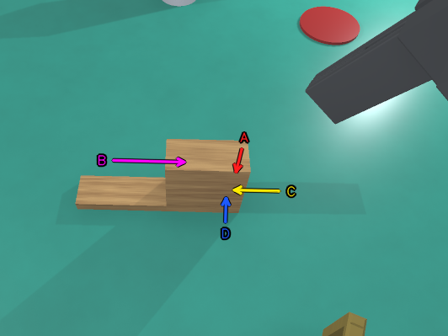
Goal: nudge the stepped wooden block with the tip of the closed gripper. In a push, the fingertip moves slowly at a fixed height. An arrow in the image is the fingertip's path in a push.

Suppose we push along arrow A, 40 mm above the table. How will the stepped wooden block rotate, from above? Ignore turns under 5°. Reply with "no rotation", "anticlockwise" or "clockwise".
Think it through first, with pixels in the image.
The push goes from (241, 149) to (236, 171).
In the image, it goes mostly down.
The center of mass is at (191, 180).
The push's line passes right of the center of mass.
Pushing down, right of the center of mass, turns it clockwise.
Answer: clockwise
